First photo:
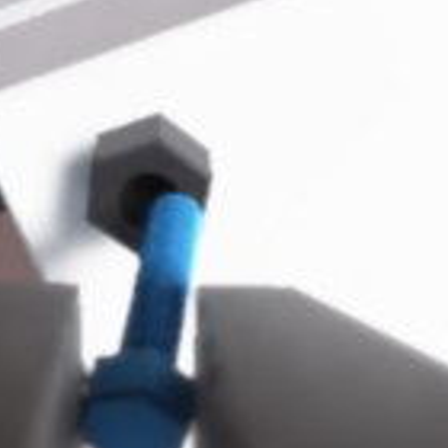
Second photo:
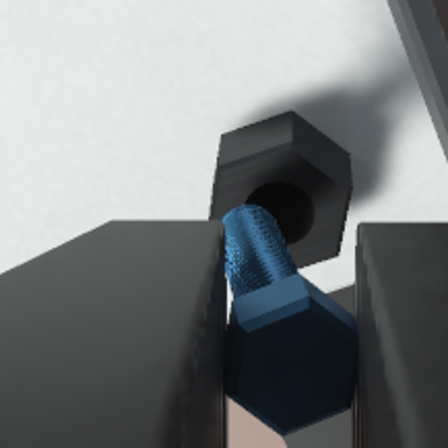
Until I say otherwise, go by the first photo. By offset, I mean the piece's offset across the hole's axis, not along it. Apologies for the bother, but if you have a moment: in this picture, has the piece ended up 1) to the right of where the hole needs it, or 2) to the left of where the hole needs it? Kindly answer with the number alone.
1
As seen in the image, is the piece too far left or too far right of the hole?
Too far right
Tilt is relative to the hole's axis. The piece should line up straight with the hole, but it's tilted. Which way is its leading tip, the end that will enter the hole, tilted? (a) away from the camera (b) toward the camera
b
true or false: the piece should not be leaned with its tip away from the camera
false
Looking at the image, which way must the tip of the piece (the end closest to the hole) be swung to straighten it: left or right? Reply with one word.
left
